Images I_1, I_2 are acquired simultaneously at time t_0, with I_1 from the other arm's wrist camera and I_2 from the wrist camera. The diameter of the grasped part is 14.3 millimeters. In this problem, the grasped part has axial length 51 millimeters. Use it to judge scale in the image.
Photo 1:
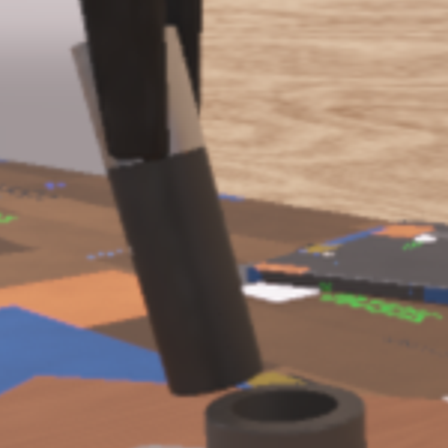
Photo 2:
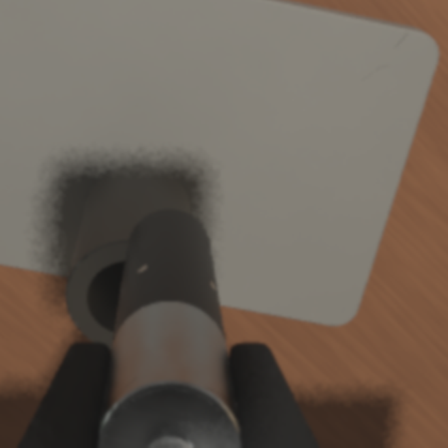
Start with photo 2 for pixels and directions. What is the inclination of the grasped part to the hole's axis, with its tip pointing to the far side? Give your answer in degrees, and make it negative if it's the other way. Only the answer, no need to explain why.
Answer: +11.7

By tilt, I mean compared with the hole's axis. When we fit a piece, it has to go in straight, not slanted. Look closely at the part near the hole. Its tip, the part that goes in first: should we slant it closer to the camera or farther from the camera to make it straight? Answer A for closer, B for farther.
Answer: A

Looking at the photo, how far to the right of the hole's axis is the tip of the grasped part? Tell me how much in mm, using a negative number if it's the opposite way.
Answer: +6

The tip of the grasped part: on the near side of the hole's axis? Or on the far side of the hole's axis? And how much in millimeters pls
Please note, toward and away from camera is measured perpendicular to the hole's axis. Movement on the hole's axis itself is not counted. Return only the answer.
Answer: 11 mm to the near side

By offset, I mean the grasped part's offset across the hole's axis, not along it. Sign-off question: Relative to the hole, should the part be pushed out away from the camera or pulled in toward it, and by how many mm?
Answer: Out away from the camera, 11 mm
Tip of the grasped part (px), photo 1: [217, 381]
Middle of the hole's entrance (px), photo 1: [285, 405]
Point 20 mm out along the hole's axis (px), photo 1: [278, 266]
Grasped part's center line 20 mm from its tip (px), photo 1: [181, 249]
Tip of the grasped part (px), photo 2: [169, 249]
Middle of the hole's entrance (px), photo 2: [129, 298]
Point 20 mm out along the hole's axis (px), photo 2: [121, 388]
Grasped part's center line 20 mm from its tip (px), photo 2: [169, 305]
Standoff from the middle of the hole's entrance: 1 mm
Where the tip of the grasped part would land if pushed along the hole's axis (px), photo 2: [169, 244]
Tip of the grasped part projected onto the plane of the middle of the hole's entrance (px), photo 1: [218, 391]

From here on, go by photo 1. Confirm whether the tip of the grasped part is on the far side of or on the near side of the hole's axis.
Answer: Far side

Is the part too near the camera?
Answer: No
